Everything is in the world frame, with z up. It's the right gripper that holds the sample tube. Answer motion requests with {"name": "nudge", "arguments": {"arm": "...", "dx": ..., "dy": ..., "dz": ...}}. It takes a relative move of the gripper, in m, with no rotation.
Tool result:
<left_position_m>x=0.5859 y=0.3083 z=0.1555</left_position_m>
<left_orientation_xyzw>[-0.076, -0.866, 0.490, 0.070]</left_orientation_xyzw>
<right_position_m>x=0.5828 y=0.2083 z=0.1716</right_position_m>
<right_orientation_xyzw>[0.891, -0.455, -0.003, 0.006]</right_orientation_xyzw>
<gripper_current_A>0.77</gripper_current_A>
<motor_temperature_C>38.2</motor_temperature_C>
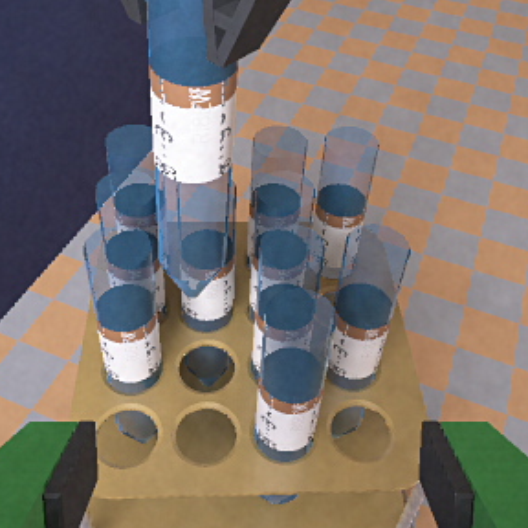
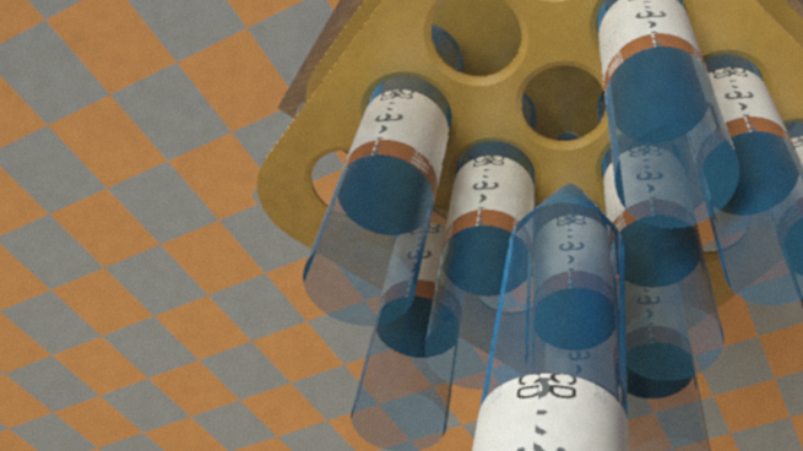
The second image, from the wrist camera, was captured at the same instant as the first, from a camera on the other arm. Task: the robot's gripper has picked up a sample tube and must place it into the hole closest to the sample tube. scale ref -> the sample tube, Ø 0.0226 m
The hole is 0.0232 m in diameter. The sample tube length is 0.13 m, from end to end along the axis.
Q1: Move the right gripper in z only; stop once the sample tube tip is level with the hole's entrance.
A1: {"name": "nudge", "arguments": {"arm": "right", "dx": 0.0000, "dy": 0.0000, "dz": -0.0514}}
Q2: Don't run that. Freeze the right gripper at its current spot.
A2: {"name": "nudge", "arguments": {"arm": "right", "dx": 0.0000, "dy": 0.0000, "dz": 0.0000}}
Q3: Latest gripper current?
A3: 0.77 A
